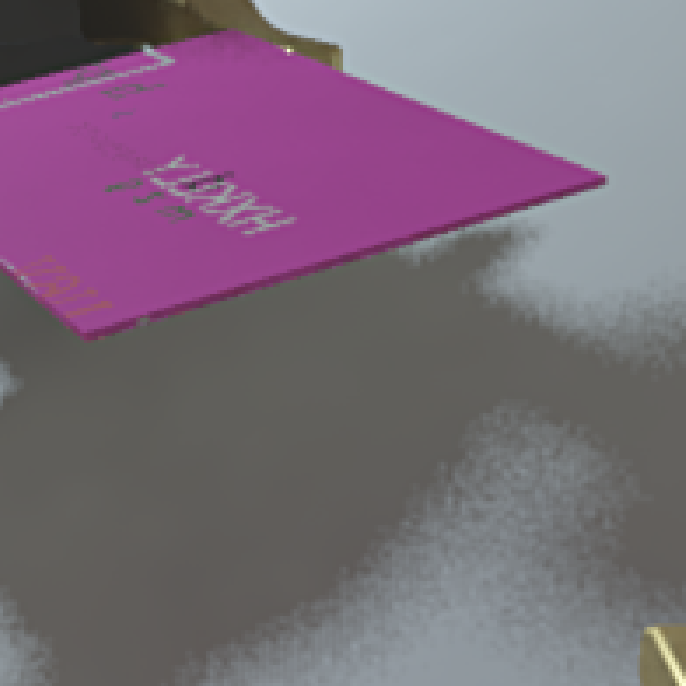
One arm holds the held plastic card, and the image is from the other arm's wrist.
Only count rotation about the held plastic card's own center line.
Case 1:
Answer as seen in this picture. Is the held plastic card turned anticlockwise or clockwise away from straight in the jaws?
Anticlockwise
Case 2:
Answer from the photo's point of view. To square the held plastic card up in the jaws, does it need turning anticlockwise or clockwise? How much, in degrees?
Clockwise, 7°
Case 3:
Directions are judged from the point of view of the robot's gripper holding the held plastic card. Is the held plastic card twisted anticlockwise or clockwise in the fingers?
Clockwise
